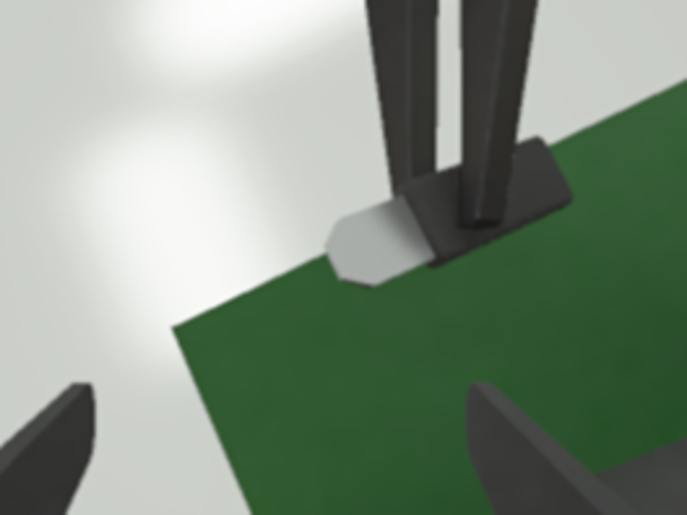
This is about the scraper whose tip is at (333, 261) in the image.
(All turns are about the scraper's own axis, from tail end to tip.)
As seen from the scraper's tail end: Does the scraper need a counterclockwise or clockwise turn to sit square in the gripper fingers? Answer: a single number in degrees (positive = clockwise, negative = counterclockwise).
-16
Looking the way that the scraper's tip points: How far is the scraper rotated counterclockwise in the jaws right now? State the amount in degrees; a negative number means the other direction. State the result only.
-16
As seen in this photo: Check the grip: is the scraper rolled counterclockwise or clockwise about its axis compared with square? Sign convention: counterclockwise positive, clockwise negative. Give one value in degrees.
16
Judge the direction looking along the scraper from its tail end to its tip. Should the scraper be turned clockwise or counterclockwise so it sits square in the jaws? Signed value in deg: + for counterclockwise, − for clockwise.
16
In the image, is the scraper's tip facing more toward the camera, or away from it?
toward
